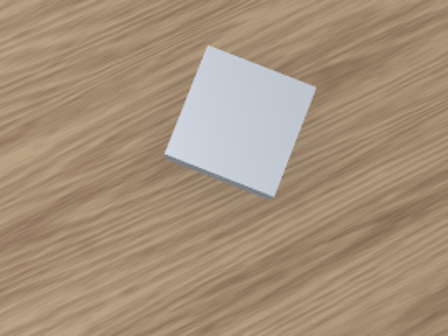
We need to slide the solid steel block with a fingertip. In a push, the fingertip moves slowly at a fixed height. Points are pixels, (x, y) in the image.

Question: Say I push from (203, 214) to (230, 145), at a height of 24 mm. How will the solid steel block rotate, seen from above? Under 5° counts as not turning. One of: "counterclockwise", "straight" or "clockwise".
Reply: straight
